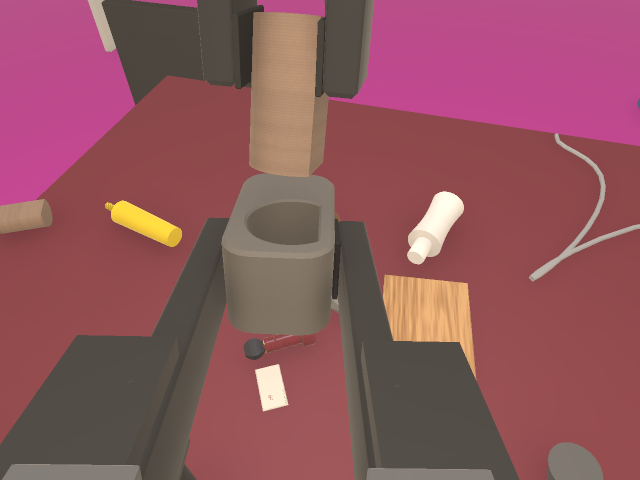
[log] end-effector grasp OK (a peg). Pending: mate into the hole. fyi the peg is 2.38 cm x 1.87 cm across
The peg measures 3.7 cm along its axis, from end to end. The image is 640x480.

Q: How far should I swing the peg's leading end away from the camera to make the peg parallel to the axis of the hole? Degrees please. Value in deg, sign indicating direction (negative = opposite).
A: 9.2
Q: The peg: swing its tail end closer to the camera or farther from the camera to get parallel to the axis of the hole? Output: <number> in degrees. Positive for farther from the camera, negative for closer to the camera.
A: -9.2
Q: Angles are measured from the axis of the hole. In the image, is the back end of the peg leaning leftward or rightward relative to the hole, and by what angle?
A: Rightward, 3.3°
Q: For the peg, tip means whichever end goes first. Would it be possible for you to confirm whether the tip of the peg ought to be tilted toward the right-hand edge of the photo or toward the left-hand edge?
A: It ought to be tilted toward the right-hand edge.
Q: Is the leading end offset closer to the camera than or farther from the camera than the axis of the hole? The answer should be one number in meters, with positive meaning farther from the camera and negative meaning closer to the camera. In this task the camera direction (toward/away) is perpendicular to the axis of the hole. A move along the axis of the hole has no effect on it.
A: 0.0086
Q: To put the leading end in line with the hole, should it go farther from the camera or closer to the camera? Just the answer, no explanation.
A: closer
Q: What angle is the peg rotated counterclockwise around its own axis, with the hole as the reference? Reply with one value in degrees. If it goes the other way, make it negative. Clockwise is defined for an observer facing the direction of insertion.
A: -10.6
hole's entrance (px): [292, 220]
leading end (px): [292, 165]
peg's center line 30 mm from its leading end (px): [299, 49]
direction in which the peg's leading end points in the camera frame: [-0.08, 0.93, 0.37]
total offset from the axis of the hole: 0.0086 m
